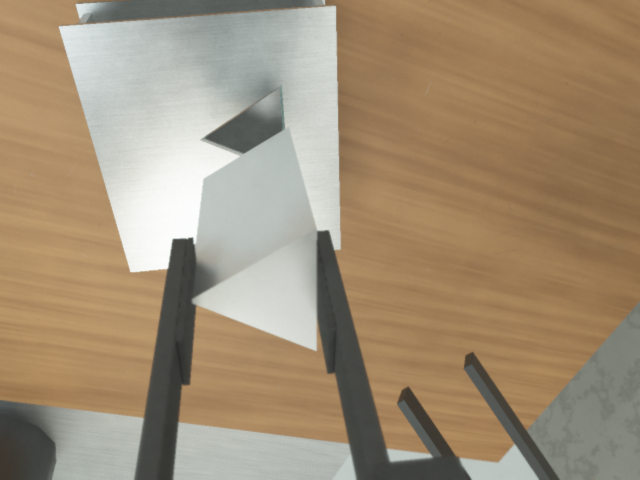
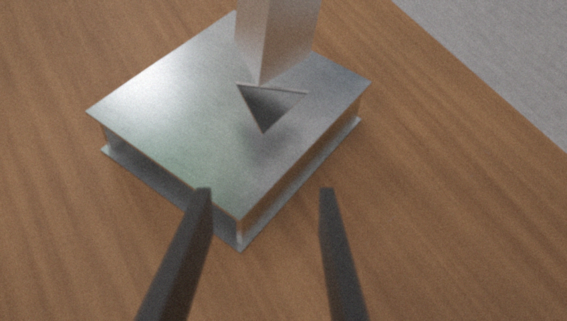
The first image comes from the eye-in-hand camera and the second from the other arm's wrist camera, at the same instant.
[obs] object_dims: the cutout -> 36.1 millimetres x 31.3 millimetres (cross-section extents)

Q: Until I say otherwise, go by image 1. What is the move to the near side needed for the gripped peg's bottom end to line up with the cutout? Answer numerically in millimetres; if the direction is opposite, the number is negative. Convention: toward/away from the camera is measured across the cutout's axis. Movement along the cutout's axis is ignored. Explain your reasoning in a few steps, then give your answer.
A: Image 1: tip at [261, 176], cutout at [256, 134]
Image 2: tip at [267, 60], cutout at [268, 101]
Let g be the gap along the axis, d the offset away from image 1's camera, and s the offset to the right in image 1
s ≈ 0.0 mm
In image 1 it looks 14.7 mm out along the axis: 0.44 g + 0.9 d = 14.7
In image 2 it looks 18.1 mm out along the axis: 0.71 g - 0.57 d - 0.42 s = 18.1
Solving: g = 27.7 mm, d = 2.8 mm
Final answer: 2.8
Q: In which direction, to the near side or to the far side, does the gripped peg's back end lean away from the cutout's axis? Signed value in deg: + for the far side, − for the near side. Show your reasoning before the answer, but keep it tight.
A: If it were straight, the gripped peg would be seen about 30° from end-on
It's seen about 22° from end-on
Its back end leans 30 - 22 = 8° to the near side, so its tip points to the far side
Final answer: -8
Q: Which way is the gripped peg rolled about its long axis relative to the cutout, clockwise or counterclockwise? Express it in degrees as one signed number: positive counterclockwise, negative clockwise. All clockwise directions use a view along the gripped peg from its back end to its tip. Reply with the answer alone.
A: -4
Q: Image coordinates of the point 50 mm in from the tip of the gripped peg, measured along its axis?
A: [268, 241]
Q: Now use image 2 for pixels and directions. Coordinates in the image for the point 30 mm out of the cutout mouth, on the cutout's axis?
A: [271, 53]
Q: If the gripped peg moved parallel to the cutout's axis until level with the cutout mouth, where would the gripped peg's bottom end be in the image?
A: [265, 104]
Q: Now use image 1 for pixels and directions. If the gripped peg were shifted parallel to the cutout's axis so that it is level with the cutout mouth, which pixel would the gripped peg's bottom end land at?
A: [257, 141]
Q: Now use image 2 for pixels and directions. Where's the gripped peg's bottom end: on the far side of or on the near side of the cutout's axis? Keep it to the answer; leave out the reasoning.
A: near side
